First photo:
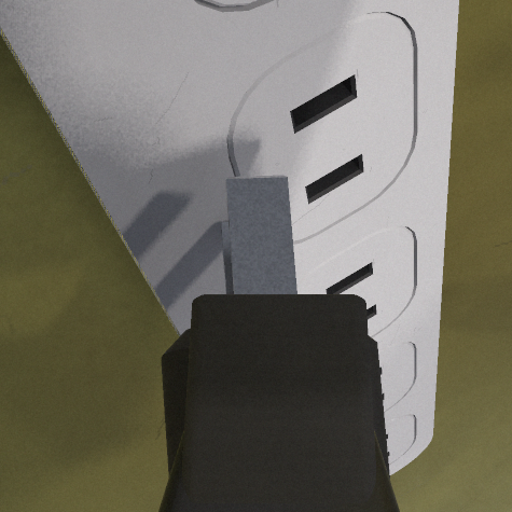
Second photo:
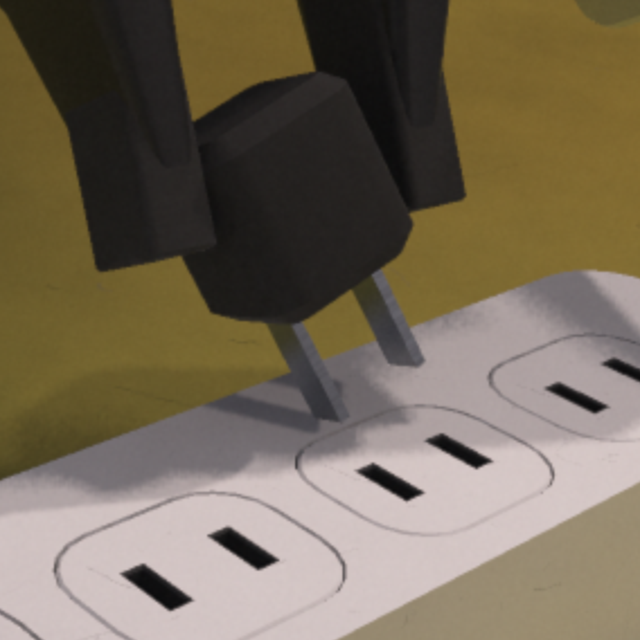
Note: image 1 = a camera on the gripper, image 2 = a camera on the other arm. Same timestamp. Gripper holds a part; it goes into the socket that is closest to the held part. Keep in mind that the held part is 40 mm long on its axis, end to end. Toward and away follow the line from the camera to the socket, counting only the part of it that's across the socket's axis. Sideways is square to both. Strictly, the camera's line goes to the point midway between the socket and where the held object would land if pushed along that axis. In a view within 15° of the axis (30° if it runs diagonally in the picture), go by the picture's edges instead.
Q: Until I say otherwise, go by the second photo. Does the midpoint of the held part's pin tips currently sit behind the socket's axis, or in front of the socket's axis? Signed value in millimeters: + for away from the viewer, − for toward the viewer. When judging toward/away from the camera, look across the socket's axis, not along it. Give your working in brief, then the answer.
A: The second photo: leading end at x=370, y=391, socket at x=424, y=466
The first photo: leading end at x=251, y=200, socket at x=330, y=144
Let g be the gap along the axis, d the offset away from the second photo's camera, and s the offset to the right in the second photo
s ≈ -7.9 mm
In the second photo it looks 8.0 mm out along the axis: 0.87 g + 0.5 d + 0.01 s = 8.0
In the first photo it looks -1.3 mm out along the axis: 0.8 g - 0.58 d - 0.17 s = -1.3
Solving: g = 3.7 mm, d = 9.7 mm
Final answer: 9.7
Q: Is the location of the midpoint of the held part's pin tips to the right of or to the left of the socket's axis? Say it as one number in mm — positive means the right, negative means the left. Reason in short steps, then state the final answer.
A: Leading end at x=370, y=391, socket at x=424, y=466
Gap along the axis ≈ 3.7 mm
Pushed straight in, it lands at x=366, y=417
Its miss has a component of 65.3 px to the left
Scale that way ≈ 8.22 px/mm
Offset = 65.3 / 8.22 = 7.9 mm
Final answer: -7.9
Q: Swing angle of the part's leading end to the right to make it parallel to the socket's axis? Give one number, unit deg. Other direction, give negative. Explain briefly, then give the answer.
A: Leading end at x=370, y=391
30 mm back along its center line: x=267, y=183
If it were straight, that would be at x=407, y=167
The difference has a component of 137.0 px to the left
At about 8.51 px/mm, that's 137.0 / 8.51 = 16.1 mm
Its tail end leans asin(16.1 / 30) = 32° that way, so its leading end points to the right
Final answer: -32
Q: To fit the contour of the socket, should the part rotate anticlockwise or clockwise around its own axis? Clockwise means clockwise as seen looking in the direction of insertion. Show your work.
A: Across its leading end, its midline runs from x=328, y=422 to x=412, y=362
Matched to the socket, that would run from x=334, y=423 to x=405, y=361
So it's rolled about 10° clockwise
Final answer: Anticlockwise
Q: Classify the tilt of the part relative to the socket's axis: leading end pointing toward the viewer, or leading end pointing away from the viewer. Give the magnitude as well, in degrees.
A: Toward, 2 degrees
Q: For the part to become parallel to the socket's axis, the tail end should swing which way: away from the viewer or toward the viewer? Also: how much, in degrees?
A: Toward, 2 degrees
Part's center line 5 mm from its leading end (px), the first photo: x=254, y=244
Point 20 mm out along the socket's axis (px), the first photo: x=427, y=262
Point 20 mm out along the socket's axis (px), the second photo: x=452, y=317
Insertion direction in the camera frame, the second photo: [-0.05, 0.86, 0.50]
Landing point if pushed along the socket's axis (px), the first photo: x=235, y=178
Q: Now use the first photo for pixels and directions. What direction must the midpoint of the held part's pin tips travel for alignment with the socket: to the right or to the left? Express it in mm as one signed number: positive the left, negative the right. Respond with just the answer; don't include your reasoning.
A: -10.8
